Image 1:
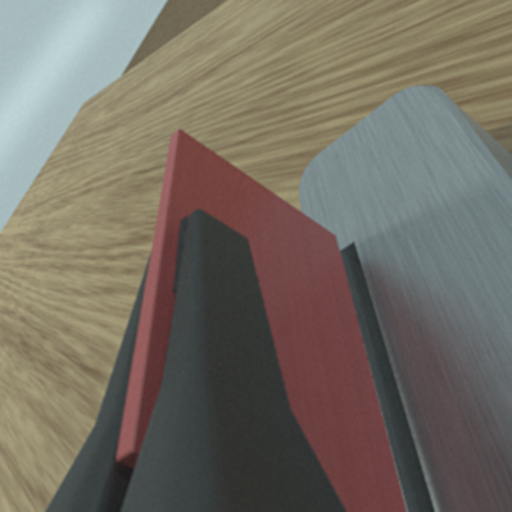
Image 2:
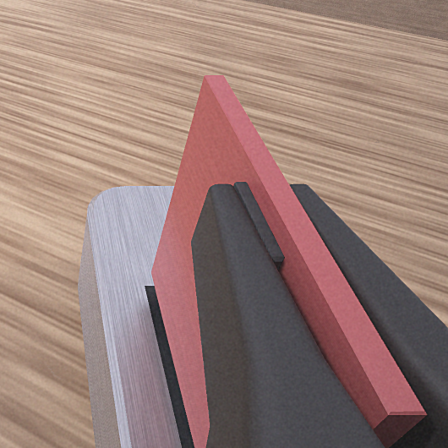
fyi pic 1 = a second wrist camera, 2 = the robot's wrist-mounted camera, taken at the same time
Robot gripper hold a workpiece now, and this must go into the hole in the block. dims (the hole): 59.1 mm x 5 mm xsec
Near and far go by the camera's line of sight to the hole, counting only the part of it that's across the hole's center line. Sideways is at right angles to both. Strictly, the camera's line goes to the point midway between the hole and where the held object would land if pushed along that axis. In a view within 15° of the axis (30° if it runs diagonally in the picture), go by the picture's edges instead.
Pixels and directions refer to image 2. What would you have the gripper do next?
It's lined up and straight, so slide it straight in.
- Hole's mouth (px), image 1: (381, 369)
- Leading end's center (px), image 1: (361, 358)
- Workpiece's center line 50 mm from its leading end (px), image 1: (160, 242)
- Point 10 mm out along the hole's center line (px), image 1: (348, 350)
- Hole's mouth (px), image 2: (184, 404)
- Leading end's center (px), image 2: (188, 389)
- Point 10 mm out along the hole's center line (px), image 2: (196, 379)
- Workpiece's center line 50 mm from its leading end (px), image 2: (277, 192)
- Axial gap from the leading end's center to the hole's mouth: 5.7 mm
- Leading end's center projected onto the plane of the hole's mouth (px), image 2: (181, 403)
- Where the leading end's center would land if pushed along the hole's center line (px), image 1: (379, 369)
